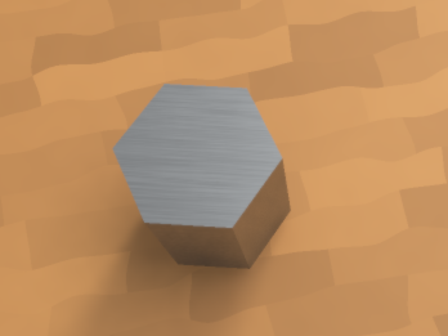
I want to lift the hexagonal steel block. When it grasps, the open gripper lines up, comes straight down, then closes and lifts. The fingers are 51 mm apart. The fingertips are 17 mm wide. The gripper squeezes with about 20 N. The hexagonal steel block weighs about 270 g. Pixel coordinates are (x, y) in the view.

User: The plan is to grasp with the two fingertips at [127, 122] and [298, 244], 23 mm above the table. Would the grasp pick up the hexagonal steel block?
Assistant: Yes
